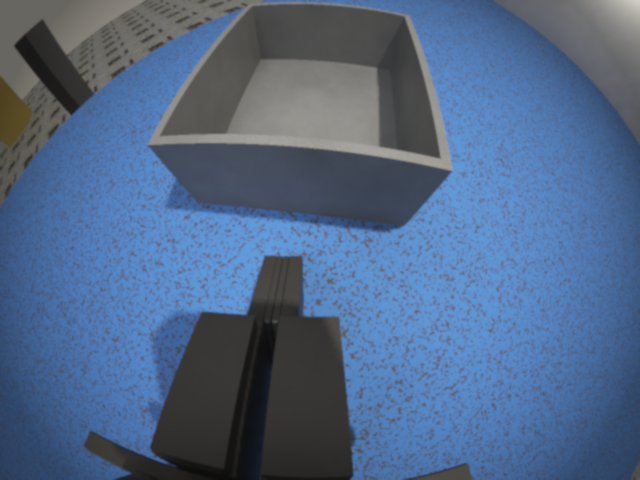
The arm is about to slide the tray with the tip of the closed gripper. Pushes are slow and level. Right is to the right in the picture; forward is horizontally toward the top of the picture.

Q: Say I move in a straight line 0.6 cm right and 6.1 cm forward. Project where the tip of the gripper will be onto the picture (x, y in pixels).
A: (303, 157)

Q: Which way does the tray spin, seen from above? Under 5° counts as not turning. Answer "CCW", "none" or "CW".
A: none

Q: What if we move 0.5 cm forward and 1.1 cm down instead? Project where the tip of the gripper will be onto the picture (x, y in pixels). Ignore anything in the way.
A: (288, 272)

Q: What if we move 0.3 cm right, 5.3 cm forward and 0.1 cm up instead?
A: (295, 167)
